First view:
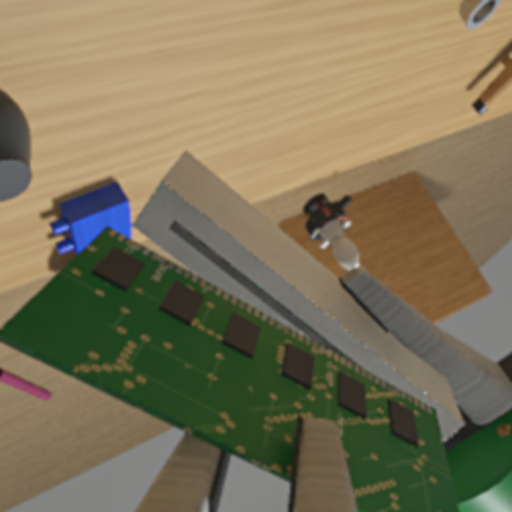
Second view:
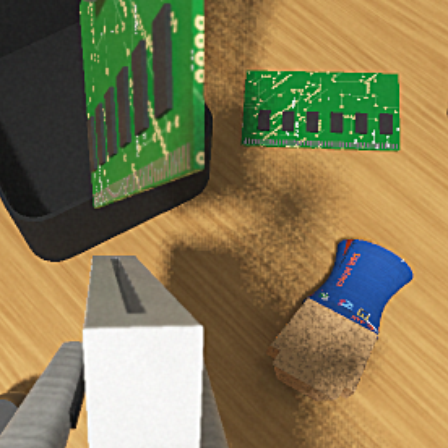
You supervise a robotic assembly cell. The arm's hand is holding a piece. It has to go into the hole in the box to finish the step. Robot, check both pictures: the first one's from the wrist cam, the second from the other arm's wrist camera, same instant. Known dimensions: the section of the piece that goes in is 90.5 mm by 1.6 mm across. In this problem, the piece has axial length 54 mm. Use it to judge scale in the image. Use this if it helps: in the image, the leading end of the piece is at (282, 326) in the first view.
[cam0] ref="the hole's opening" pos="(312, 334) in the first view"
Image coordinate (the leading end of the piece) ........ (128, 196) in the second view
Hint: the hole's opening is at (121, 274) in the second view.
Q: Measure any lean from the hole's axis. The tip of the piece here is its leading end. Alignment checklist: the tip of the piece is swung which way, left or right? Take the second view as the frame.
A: right
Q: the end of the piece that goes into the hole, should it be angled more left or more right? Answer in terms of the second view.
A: left
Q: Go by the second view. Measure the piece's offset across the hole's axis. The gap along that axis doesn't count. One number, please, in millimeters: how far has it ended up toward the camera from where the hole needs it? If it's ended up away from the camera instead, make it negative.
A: -12 mm
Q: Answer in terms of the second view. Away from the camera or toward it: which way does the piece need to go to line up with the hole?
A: toward
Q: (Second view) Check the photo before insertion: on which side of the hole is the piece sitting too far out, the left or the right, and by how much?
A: The right, 2 mm
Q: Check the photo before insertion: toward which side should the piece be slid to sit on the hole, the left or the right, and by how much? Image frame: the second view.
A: The left, 2 mm
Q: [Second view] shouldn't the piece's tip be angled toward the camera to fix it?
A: no
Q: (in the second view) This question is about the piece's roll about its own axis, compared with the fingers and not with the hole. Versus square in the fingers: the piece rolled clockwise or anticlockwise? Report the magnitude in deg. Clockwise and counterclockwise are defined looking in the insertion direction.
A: clockwise, 27.7 degrees
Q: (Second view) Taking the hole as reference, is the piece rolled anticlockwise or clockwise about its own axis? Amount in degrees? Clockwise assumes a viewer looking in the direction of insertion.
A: anticlockwise, 9.8 degrees
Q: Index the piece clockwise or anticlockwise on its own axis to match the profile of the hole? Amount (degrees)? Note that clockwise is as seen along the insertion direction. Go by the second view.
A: clockwise, 9.8 degrees
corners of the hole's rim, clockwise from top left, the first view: (178, 222), (428, 419), (421, 424), (172, 231)
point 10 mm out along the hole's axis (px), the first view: (313, 351)
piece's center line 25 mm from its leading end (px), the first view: (273, 378)
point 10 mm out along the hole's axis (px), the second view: (119, 226)
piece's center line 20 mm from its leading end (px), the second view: (123, 99)
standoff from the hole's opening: 17 mm
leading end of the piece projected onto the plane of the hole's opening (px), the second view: (129, 268)
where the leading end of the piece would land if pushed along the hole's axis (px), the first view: (284, 299)
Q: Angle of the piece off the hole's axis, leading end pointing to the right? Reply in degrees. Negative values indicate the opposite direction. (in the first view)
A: 3.0
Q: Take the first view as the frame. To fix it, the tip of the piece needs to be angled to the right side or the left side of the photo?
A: It needs to be angled to the left side.
